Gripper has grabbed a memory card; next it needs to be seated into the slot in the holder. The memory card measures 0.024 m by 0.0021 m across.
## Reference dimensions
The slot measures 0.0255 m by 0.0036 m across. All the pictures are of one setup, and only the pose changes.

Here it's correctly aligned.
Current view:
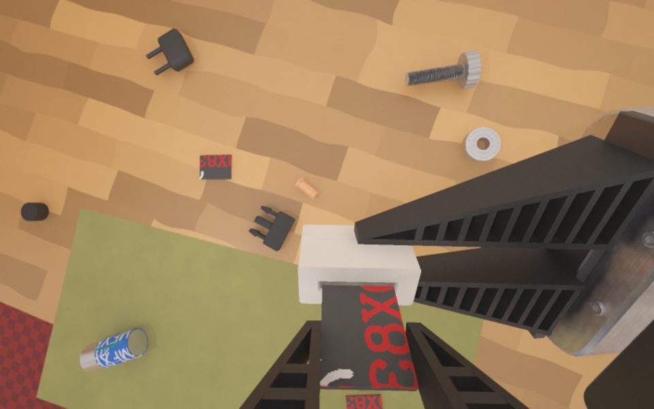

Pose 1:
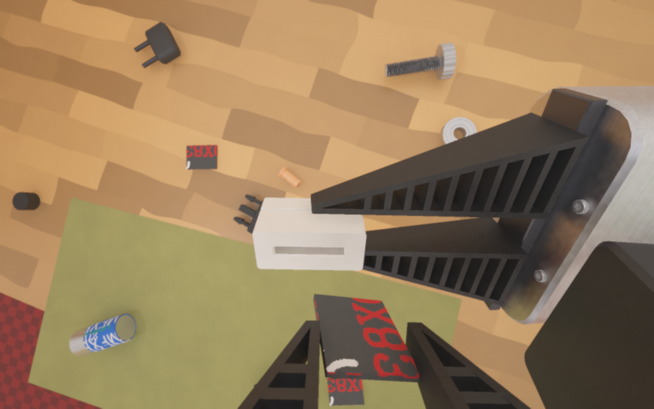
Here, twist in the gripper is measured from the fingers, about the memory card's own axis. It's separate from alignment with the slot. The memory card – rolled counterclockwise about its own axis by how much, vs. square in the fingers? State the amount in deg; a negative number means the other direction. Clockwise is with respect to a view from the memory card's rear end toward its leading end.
-10
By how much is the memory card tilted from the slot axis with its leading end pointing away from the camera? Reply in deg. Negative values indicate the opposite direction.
17
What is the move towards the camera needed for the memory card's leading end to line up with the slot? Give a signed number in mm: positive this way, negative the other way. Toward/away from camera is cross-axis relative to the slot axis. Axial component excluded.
9.8
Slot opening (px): (309, 252)

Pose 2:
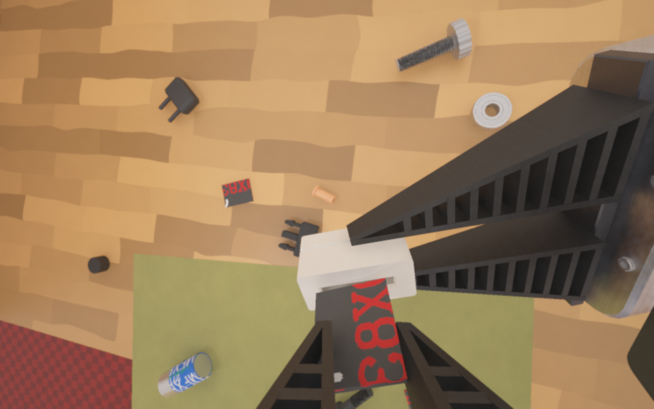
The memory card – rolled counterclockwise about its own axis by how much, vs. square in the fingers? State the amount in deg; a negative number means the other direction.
19
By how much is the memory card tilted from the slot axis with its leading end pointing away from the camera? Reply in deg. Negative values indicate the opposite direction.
0
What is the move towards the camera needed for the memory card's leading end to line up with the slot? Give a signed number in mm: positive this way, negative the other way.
-3.5
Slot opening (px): (357, 286)

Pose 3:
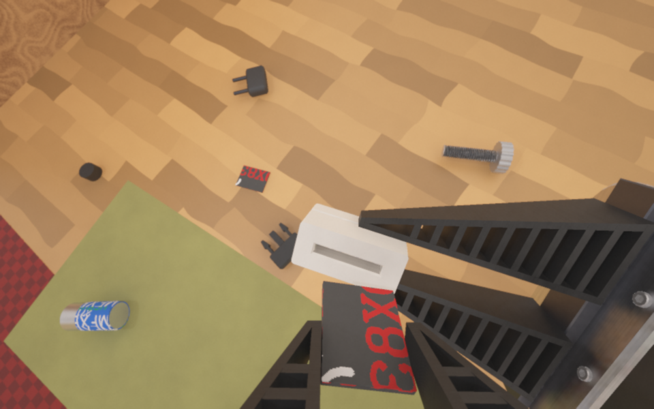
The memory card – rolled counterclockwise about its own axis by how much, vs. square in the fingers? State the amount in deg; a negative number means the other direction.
-10
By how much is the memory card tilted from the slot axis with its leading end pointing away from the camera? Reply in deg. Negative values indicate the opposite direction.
-13
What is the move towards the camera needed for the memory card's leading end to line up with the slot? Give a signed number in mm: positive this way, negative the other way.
4.3
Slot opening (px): (347, 259)

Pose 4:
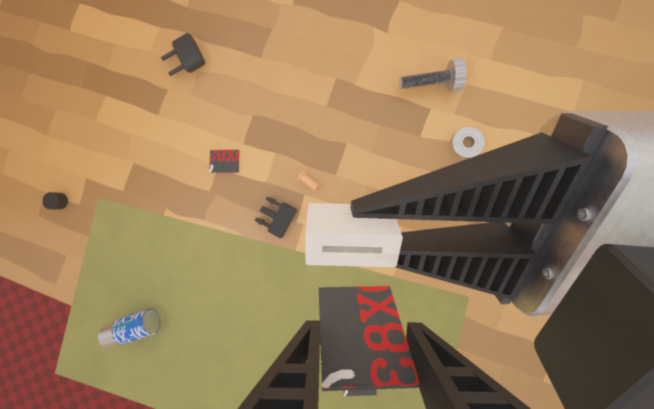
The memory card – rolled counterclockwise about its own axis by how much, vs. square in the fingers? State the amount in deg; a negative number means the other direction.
0
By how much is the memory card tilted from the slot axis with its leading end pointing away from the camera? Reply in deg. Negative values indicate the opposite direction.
1
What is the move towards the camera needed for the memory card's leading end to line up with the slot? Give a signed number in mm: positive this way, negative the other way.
-6.6
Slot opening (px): (352, 250)

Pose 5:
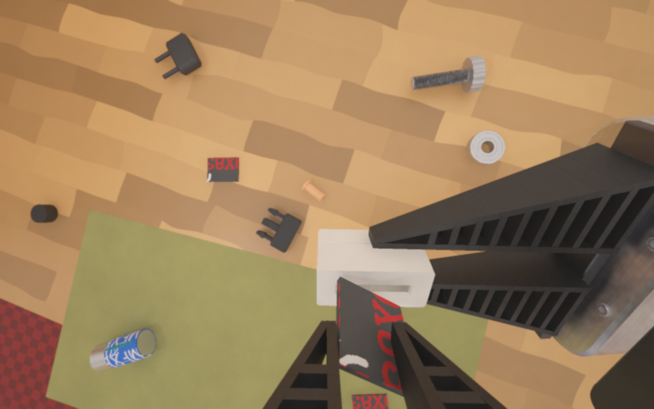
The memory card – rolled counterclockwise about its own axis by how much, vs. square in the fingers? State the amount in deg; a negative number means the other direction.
-29
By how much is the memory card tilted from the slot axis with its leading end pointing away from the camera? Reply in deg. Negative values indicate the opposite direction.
9
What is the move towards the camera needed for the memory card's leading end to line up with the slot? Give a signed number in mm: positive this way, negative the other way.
-1.7
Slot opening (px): (373, 289)

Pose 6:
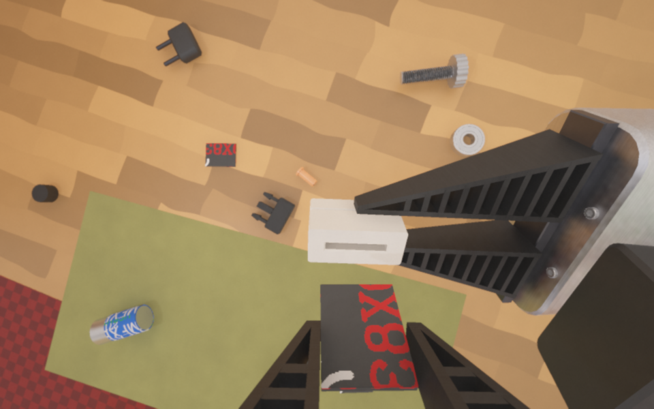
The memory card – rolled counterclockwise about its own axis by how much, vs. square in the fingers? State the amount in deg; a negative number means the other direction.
0
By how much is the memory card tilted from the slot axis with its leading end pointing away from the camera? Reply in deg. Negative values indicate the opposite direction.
-1
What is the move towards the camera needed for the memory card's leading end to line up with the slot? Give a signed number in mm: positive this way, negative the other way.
-4.9
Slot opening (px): (356, 247)

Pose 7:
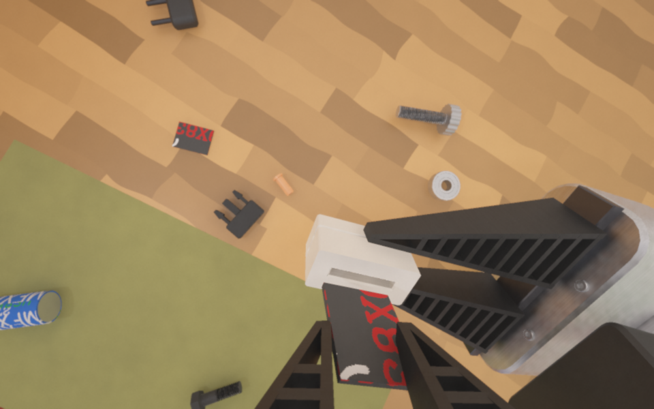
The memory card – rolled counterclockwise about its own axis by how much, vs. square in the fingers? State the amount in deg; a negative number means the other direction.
-20
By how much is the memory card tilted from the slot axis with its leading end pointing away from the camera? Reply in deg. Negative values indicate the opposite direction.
2
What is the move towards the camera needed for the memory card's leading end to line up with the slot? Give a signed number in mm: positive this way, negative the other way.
-4.2
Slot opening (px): (362, 279)
